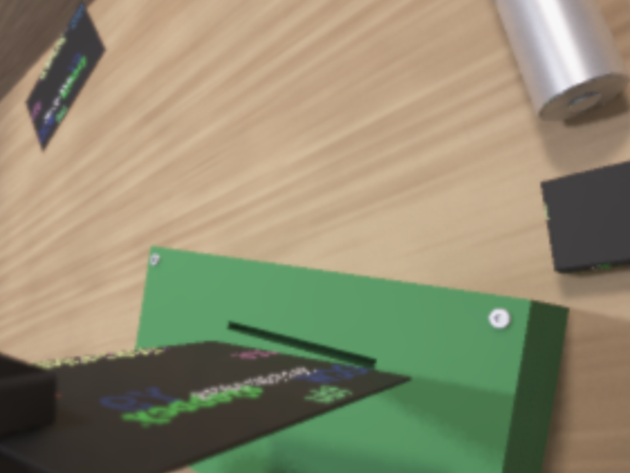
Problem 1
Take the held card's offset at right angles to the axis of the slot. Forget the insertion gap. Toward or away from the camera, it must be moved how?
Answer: Away from the camera

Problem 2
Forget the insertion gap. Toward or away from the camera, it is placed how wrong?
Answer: Too much toward the camera

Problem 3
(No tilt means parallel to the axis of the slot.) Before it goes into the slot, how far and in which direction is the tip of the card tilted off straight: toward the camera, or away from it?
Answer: 6° away from the camera

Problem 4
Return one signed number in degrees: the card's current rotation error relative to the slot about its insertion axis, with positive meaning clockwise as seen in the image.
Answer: -4

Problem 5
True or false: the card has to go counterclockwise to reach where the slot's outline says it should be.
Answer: False.

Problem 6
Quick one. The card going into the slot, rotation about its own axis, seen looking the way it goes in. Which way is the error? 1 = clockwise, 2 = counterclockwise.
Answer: 2

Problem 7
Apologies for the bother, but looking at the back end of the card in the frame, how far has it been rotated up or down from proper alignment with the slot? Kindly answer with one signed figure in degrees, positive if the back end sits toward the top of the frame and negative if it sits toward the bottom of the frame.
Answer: -5°

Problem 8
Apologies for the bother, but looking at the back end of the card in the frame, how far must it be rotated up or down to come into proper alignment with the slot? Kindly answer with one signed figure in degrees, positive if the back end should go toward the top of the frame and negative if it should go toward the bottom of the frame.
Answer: +5°

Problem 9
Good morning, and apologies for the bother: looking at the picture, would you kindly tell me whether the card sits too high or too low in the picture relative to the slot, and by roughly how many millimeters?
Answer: Too low, by 4.1 mm
